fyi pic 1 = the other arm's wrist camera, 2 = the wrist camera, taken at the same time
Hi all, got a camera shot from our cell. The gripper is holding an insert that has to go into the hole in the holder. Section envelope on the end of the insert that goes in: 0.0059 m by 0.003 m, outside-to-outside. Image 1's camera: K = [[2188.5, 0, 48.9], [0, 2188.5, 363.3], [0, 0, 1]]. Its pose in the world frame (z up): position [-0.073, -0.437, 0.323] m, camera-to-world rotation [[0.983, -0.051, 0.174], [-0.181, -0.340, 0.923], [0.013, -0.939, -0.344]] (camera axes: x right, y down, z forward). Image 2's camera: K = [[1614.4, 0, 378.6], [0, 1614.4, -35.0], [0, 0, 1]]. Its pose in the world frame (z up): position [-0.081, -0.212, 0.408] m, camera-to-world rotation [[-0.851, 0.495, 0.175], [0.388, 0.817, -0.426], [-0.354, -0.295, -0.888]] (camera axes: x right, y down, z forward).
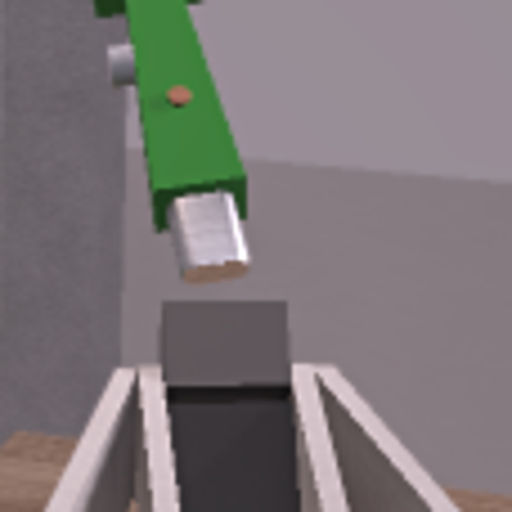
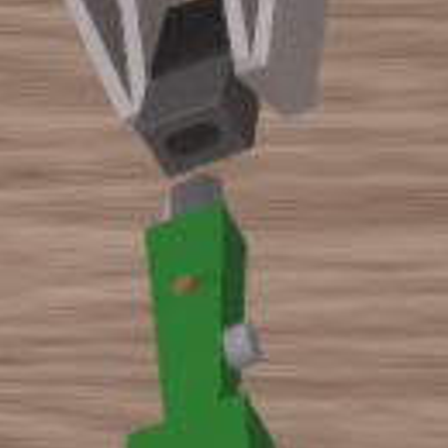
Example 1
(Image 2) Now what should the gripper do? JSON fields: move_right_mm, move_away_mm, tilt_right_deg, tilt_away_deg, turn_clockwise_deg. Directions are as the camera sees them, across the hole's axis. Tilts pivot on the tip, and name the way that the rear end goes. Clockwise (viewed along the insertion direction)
{"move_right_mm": -1.1, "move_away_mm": -1.3, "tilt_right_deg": -8, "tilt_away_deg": 3, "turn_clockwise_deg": -4}
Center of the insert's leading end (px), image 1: (215, 272)
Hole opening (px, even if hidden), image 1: (221, 321)
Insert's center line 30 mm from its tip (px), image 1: (154, 8)
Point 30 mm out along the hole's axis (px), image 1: (206, 36)
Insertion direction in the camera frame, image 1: [0.00, 0.85, -0.53]
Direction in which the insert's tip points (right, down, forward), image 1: [0.14, 0.82, -0.55]
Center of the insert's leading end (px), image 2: (195, 190)
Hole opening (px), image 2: (193, 140)
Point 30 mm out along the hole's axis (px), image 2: (148, 357)
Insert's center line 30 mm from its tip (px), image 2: (200, 414)
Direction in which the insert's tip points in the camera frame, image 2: [-0.11, -0.49, 0.86]
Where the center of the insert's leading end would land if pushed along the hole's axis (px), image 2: (202, 152)
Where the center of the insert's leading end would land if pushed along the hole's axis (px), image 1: (218, 332)

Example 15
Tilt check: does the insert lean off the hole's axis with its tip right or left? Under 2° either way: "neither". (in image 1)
Right

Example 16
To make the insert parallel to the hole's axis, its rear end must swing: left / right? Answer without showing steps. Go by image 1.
Right
